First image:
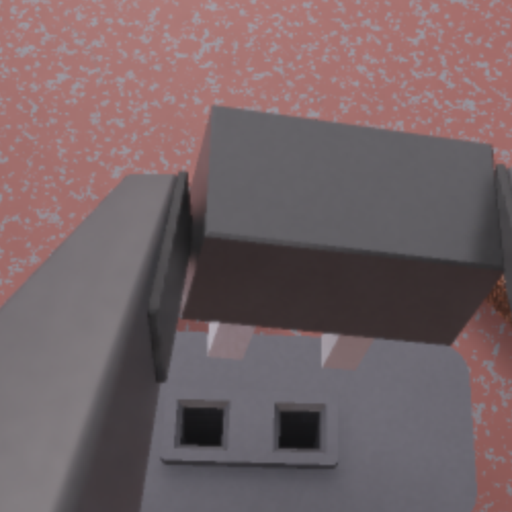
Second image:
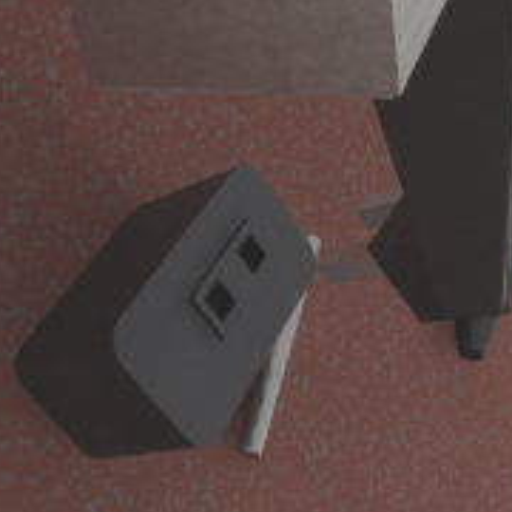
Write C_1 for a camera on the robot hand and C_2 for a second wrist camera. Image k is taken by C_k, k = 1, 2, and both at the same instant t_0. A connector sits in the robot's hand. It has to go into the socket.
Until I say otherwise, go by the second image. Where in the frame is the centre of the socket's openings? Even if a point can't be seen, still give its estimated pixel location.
(239, 276)
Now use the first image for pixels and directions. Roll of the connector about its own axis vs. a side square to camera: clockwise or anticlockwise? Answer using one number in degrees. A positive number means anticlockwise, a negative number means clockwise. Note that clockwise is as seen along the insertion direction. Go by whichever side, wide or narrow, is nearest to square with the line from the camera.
21.8
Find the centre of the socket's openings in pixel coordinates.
(251, 425)
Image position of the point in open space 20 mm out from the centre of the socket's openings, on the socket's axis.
(255, 352)
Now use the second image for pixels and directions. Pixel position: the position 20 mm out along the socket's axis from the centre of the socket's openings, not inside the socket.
(331, 248)
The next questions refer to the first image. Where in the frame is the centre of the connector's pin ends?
(282, 347)
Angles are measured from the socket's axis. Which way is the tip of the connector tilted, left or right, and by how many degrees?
Left, 9.2 degrees
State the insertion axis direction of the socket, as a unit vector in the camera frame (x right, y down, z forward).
[-0.10, 0.54, 0.84]
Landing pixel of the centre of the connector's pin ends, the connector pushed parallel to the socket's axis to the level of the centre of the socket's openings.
(272, 444)
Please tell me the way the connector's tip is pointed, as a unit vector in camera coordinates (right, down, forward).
[-0.25, 0.52, 0.81]
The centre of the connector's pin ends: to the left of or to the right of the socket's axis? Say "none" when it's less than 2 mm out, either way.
Right
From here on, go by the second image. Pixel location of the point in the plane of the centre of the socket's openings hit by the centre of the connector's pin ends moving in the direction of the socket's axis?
(224, 275)
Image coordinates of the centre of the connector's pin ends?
(348, 238)
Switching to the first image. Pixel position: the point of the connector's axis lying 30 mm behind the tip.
(355, 191)
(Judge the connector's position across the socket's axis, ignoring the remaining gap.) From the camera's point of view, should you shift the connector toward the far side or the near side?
The far side
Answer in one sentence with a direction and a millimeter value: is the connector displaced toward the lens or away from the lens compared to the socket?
It is displaced 2.3 mm toward the lens.
